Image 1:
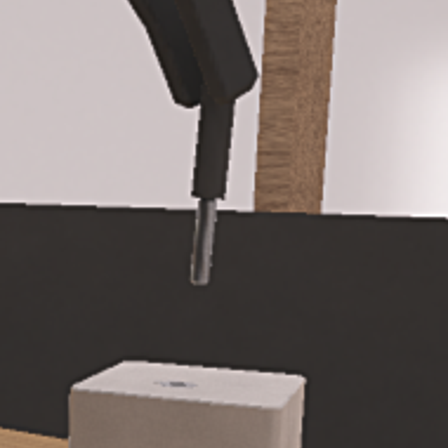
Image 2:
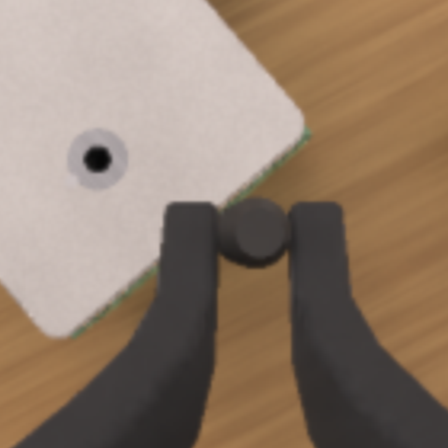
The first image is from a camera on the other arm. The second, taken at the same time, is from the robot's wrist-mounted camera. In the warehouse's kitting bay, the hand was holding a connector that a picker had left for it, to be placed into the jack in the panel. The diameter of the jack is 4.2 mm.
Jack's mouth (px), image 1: (177, 384)
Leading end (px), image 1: (199, 283)
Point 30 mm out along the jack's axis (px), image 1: (183, 260)
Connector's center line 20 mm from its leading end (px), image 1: (208, 188)
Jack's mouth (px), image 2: (97, 159)
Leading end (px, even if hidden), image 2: (235, 234)
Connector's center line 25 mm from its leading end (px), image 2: (245, 233)
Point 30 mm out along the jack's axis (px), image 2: (73, 152)
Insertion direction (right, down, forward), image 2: [0.00, 0.08, 1.00]
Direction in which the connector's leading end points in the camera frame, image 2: [-0.06, 0.10, 0.99]
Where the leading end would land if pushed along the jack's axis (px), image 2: (237, 231)
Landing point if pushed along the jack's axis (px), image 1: (192, 403)
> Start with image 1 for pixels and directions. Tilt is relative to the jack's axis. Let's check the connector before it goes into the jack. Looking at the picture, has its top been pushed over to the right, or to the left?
Right
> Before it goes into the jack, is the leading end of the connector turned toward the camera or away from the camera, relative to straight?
away
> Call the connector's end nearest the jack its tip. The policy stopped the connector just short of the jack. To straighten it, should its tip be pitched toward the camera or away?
Its tip should be pitched toward the camera.
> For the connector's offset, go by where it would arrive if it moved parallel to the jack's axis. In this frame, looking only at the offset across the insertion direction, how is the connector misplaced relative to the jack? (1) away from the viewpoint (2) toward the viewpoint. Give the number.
2
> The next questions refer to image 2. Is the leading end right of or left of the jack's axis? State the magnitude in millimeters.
20.6 mm right
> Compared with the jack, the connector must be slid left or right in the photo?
Left
